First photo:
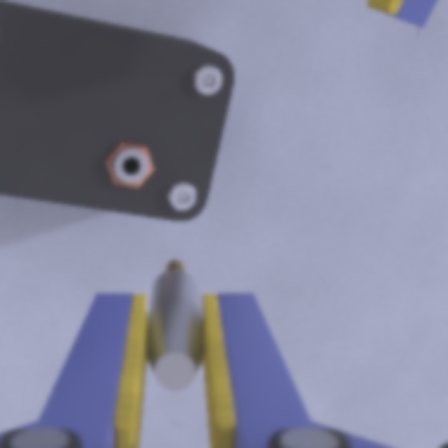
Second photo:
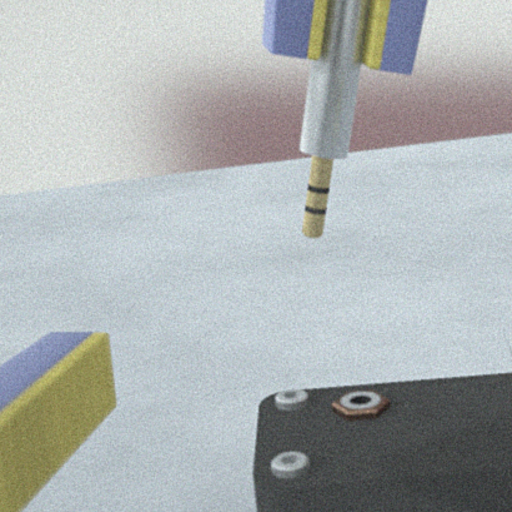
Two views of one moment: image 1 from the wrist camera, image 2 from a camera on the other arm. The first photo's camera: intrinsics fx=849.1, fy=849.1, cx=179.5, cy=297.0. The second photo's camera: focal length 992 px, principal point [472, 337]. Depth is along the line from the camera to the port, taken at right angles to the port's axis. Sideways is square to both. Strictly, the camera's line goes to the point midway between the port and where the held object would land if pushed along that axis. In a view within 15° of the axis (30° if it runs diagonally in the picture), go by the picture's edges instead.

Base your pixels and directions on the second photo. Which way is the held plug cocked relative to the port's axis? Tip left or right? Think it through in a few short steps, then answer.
Tip at [311, 236]
30 mm back along its center line: [338, 50]
If it were straight, that would be at [296, 46]
The difference has a component of 41.0 px right
At about 6.57 px/mm, that's 41.0 / 6.57 = 6.2 mm
Its tail end leans asin(6.2 / 30) = 12° that way, so its tip points left
So: left

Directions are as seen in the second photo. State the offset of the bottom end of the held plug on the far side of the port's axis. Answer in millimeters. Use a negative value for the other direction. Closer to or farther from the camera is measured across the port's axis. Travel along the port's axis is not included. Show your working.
The second photo: tip at [311, 236], port at [360, 400]
The first photo: tip at [175, 268], port at [131, 166]
Let g be the gap along the axis, d the offset away from the second photo's camera, and s the offset to the right in the second photo
s ≈ -6.0 mm
In the second photo it looks 27.4 mm out along the axis: 0.91 g + 0.42 d + 0.01 s = 27.4
In the first photo it looks -3.4 mm across the axis (right is positive): -0.7 d - 0.72 s = -3.4
Solving: g = 25.1 mm, d = 11.0 mm
So: 11.0

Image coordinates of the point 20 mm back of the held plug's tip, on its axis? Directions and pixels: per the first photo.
[175, 305]

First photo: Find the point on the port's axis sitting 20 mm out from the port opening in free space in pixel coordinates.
[149, 193]

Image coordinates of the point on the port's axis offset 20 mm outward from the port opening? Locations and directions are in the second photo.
[353, 284]

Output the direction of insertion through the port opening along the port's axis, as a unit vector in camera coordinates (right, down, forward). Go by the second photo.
[0.02, 0.93, 0.37]

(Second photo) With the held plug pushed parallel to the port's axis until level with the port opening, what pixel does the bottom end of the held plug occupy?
[323, 376]

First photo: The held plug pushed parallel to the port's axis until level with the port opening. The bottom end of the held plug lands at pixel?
[150, 225]

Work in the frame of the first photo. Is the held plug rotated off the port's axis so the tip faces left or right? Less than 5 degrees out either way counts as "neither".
right

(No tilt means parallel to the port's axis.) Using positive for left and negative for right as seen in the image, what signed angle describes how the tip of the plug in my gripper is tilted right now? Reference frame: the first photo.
-8°
